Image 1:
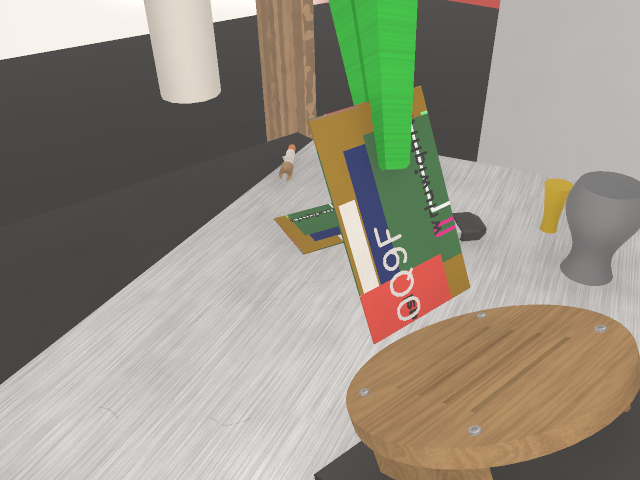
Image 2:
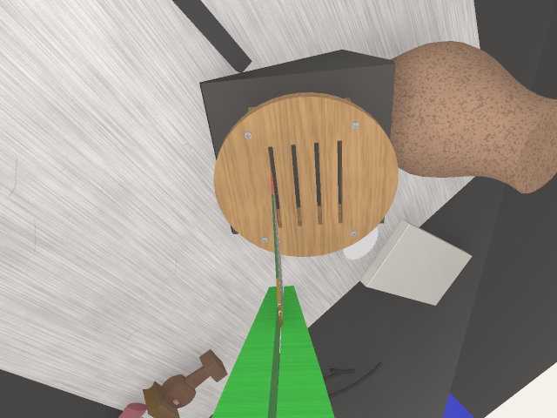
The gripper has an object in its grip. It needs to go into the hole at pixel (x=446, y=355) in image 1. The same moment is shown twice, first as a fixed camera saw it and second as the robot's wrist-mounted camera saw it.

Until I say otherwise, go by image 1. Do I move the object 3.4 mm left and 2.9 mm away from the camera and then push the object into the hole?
No. That move goes the wrong way. Swing the object's tail end 3° away from the camera, pivoting on its tip. Move the object 3.4 mm right and 2.9 mm away from the camera. Then push it straight in.
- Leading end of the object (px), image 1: (424, 314)
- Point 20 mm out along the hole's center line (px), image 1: (432, 311)
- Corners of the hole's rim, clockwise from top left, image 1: (395, 387), (487, 326), (491, 326), (399, 389)
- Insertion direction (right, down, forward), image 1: [0.31, 0.93, 0.17]
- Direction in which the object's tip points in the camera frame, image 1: [0.28, 0.93, 0.22]
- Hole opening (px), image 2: (275, 190)
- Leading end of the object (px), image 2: (275, 216)
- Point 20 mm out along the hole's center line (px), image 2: (274, 209)
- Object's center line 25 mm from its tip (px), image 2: (277, 245)
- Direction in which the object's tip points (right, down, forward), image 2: [-0.04, -0.56, 0.83]
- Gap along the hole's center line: 20.7 mm
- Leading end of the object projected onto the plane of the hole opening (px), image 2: (276, 196)
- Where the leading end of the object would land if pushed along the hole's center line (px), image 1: (439, 360)
